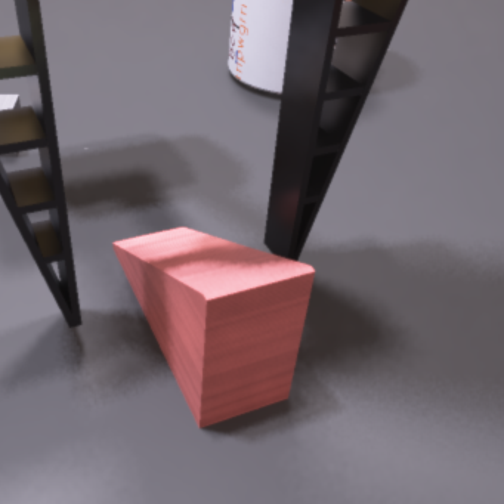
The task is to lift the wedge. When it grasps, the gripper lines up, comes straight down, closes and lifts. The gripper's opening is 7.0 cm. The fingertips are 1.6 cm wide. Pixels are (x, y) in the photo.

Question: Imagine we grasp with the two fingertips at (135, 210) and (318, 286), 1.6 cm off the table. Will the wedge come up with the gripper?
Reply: No.
